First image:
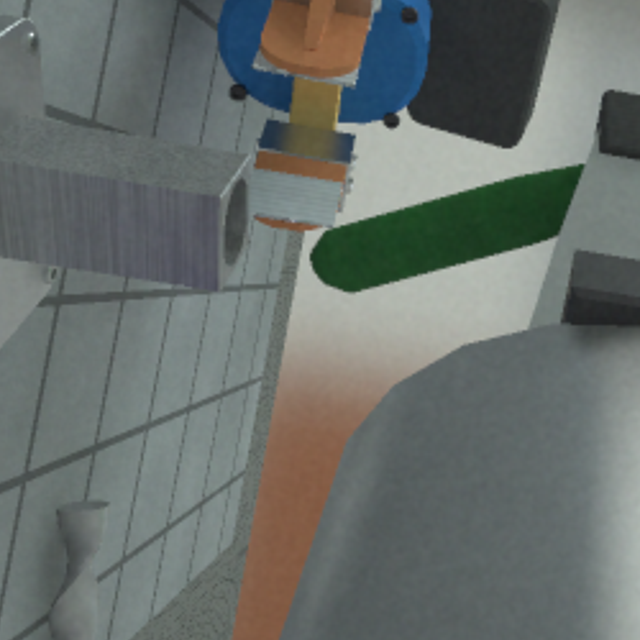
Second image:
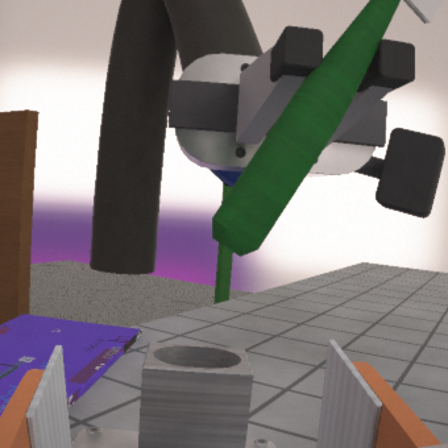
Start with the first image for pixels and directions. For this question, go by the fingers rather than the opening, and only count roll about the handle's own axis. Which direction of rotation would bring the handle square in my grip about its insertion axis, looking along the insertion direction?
Clockwise
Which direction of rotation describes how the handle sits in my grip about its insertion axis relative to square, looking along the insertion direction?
Counterclockwise
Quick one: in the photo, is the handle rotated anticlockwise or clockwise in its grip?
It's rotated anticlockwise in its grip.
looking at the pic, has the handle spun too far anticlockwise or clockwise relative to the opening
anticlockwise
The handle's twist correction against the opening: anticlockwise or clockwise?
The twist correction is clockwise.
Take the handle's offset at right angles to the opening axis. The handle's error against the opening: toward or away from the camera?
Toward
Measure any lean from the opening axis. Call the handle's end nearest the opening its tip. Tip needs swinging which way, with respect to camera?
Toward the camera.
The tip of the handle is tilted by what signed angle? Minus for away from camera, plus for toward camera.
-20°
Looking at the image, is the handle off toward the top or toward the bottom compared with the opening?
It's off toward the bottom of the image.
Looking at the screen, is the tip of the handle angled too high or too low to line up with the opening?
Too low
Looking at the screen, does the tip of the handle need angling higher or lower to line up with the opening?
Higher
